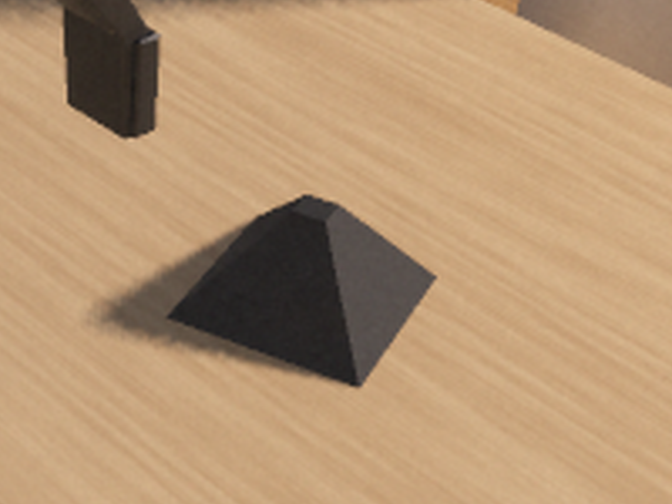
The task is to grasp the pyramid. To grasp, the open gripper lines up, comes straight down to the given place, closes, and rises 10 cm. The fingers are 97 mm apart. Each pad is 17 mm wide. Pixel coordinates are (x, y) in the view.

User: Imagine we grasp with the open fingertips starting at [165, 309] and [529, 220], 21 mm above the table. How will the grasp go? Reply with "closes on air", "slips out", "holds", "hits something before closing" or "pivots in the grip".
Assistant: slips out
